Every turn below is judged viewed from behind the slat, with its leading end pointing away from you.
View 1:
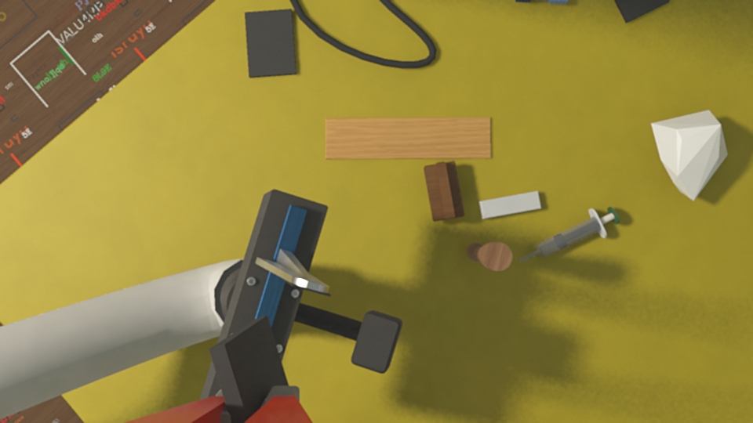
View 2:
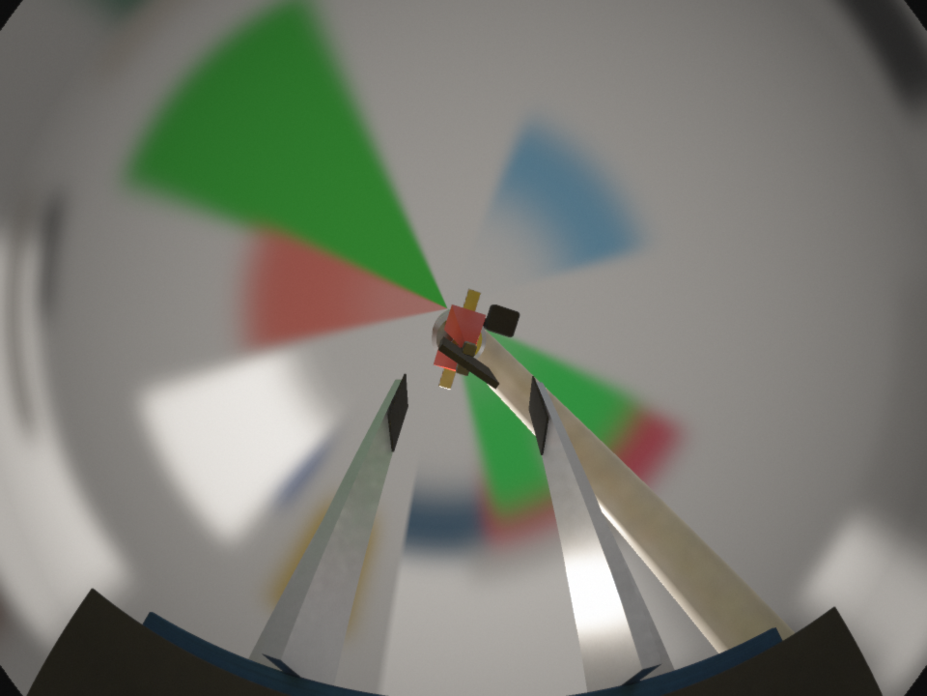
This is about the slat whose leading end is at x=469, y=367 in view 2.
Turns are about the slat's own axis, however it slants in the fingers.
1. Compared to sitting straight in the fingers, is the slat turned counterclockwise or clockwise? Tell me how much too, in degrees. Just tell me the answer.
18 deg counterclockwise
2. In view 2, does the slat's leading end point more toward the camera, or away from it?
toward
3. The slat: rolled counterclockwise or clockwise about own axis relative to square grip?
counterclockwise
